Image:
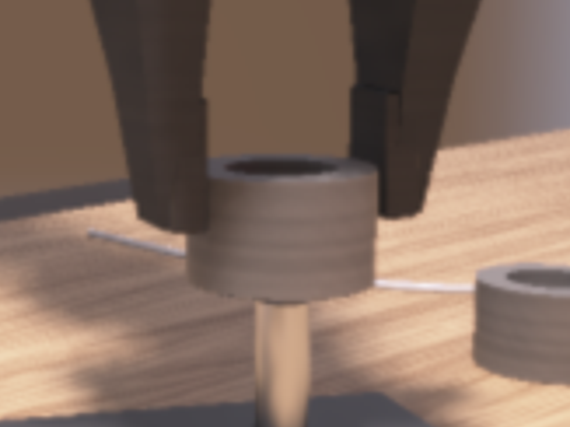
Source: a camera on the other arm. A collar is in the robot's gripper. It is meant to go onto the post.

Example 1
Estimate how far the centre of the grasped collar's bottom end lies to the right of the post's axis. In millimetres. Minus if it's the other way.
-0.6
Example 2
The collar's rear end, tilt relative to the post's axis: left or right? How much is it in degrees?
0°
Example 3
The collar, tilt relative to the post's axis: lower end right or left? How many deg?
0°
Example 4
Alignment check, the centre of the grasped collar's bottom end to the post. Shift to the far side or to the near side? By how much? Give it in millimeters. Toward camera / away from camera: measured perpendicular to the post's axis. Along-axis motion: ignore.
Can't tell exactly from this view: probably between 4.0 mm to the near side and 7.0 mm to the far side. A closer look or another angle would help.
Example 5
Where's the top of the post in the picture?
[283, 299]
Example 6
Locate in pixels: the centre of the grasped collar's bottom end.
[279, 279]
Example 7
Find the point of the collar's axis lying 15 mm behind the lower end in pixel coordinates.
[280, 196]
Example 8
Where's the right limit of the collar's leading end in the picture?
[375, 282]
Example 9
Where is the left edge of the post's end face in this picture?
[256, 298]
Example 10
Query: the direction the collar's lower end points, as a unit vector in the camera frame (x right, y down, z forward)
[0.02, 0.99, 0.15]
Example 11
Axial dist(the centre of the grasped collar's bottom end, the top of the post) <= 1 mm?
no
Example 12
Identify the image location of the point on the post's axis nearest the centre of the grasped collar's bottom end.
[283, 278]
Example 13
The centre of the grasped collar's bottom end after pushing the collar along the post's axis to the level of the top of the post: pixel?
[279, 301]
